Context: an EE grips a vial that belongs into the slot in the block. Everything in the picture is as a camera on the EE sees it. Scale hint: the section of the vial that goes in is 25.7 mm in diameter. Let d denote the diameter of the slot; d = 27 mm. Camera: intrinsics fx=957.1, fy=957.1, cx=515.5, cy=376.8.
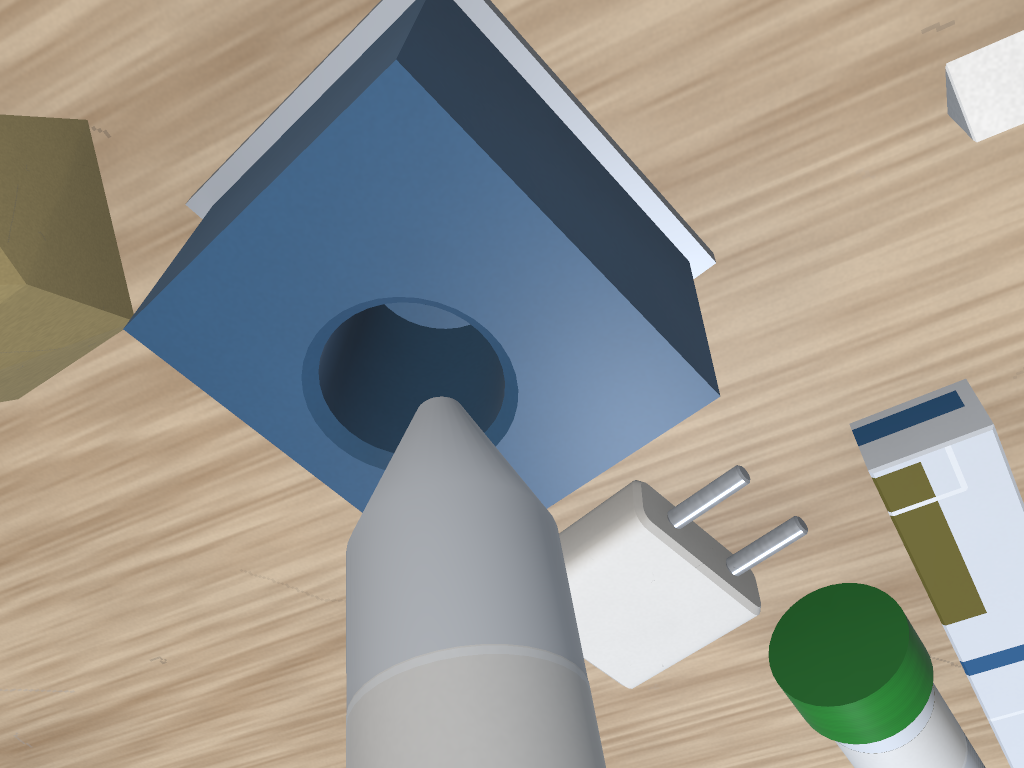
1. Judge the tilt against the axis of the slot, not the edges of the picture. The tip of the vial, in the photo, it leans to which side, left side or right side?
left
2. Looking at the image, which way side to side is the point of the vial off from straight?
Left
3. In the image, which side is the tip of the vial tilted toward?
Left
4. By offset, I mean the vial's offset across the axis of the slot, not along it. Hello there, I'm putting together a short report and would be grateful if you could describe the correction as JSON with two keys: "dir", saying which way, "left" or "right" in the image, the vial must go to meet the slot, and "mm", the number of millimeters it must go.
{"dir": "left", "mm": 4.7}
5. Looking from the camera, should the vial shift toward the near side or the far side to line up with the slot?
Far side
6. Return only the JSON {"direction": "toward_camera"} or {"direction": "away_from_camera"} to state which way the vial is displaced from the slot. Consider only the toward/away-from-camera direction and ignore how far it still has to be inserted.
{"direction": "toward_camera"}
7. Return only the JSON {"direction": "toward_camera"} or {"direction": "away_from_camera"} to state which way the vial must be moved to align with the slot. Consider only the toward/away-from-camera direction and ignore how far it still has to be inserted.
{"direction": "away_from_camera"}
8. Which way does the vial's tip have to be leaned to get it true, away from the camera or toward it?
Away
